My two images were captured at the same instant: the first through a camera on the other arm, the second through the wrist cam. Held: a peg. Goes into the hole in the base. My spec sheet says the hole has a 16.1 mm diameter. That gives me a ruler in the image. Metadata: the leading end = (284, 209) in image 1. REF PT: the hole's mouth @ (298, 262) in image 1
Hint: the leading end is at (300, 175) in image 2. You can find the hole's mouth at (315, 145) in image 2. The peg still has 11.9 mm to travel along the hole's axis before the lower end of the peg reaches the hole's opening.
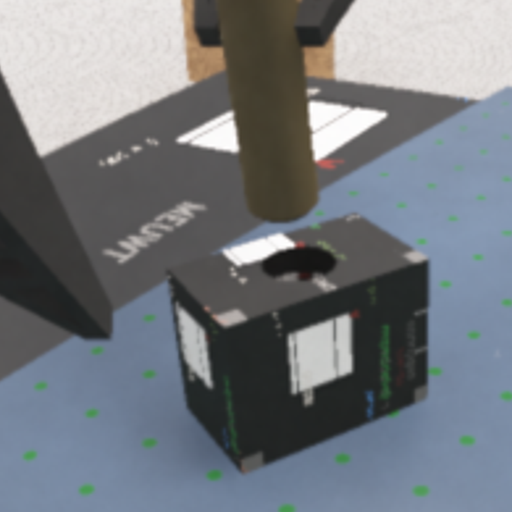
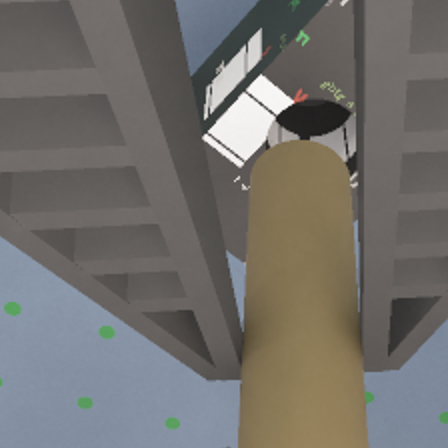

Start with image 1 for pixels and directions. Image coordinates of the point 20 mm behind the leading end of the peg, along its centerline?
(272, 122)

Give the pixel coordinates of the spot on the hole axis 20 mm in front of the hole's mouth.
(293, 175)

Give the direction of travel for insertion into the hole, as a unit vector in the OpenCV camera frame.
[0.01, 0.88, 0.48]

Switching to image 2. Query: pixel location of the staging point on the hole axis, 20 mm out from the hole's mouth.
(320, 203)

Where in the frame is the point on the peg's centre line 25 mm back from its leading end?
(301, 277)

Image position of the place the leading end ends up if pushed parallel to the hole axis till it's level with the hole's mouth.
(298, 142)

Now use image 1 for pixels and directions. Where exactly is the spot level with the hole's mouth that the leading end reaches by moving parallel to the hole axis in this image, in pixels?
(287, 260)

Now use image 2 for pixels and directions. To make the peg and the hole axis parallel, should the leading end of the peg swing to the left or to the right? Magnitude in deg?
2 degrees left

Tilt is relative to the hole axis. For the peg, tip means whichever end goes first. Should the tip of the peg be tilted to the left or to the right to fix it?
The tip should be tilted to the left.

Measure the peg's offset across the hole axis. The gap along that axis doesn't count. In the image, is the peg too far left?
Yes

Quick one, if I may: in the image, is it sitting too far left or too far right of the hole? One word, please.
left

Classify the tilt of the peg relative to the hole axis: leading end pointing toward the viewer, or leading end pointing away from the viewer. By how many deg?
7 degrees toward

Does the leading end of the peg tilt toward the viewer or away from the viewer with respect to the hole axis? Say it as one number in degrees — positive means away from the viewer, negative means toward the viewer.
-7
